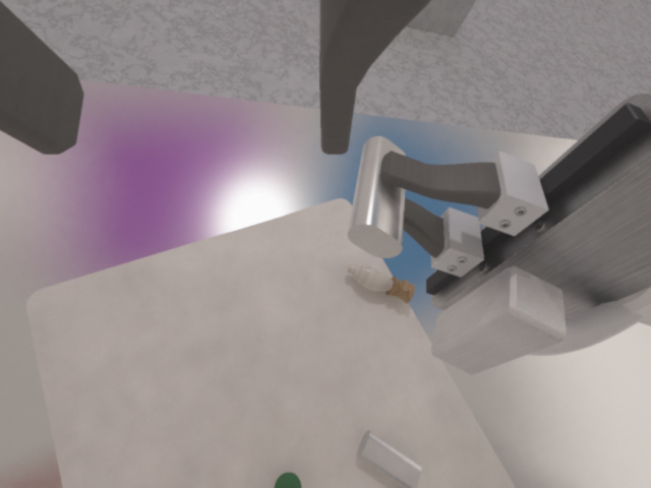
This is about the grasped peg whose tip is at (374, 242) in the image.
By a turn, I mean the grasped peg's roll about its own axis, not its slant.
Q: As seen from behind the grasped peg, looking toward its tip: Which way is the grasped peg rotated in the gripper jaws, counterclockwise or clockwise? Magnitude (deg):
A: counterclockwise, 19°
